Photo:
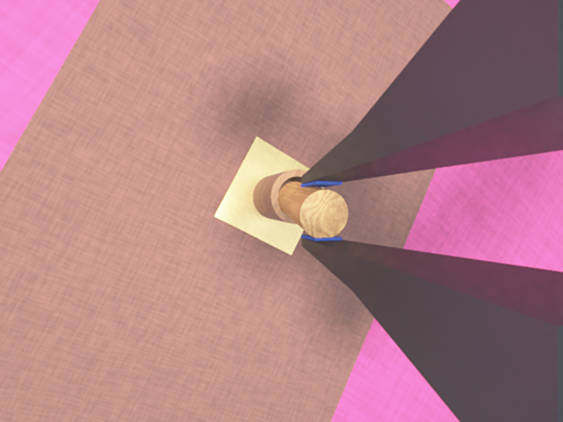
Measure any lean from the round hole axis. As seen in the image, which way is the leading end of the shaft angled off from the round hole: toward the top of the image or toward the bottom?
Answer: top
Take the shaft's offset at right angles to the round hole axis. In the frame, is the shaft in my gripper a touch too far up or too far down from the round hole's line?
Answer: down
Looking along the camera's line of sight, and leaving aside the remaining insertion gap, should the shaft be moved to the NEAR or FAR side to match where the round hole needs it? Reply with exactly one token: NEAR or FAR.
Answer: FAR
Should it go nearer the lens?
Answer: No
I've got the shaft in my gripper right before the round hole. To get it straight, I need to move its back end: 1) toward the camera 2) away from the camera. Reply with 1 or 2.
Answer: 2
